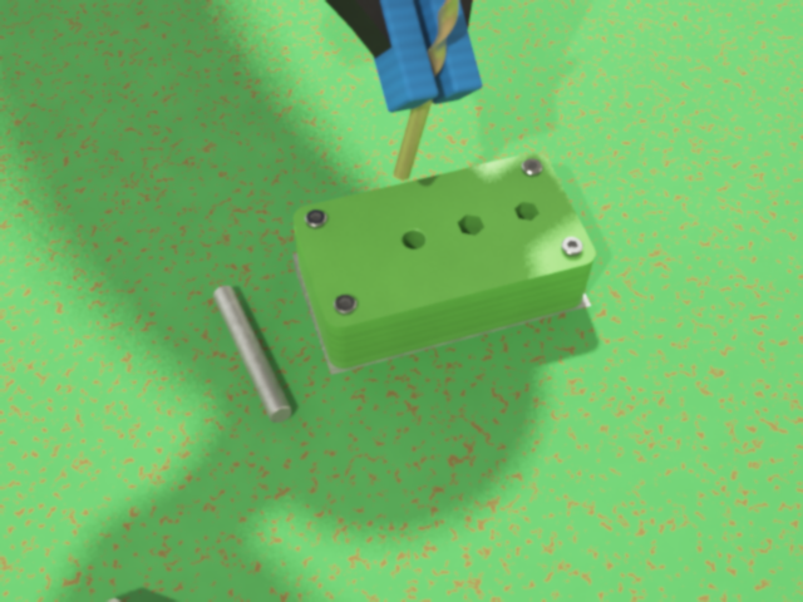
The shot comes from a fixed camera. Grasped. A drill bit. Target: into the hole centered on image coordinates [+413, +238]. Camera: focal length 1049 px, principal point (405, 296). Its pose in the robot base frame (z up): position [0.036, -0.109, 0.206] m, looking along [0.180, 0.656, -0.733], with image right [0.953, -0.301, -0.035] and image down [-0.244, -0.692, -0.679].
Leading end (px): (401, 175)
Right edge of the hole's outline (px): (425, 239)
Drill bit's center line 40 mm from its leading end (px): (441, 37)
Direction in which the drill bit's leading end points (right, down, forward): [-0.22, 0.66, 0.72]
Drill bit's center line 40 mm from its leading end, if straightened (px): (403, 51)
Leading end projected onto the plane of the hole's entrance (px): (400, 216)
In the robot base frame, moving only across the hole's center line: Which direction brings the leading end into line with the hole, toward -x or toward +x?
+x
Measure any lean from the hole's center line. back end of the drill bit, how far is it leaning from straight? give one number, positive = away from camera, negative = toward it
+9°
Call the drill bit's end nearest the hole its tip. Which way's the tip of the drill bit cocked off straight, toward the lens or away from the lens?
Toward
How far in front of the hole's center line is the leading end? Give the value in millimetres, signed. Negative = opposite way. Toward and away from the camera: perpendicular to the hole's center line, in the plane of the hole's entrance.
-7.0
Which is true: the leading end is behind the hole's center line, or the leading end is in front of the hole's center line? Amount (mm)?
Behind, 7.0 mm
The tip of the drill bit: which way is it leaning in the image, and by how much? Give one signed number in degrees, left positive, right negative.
12°
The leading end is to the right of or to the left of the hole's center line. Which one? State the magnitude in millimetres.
Left, 3.5 mm
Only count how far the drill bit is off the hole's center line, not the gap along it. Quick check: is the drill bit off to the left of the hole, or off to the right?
It's off to the left.
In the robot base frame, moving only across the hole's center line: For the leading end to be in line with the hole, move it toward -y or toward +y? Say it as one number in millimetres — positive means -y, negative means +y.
7.6
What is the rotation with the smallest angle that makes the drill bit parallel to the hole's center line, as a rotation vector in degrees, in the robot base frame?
[4, -14, -2]
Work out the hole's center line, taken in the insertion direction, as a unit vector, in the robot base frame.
[0.00, 0.16, -0.99]
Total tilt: 14°
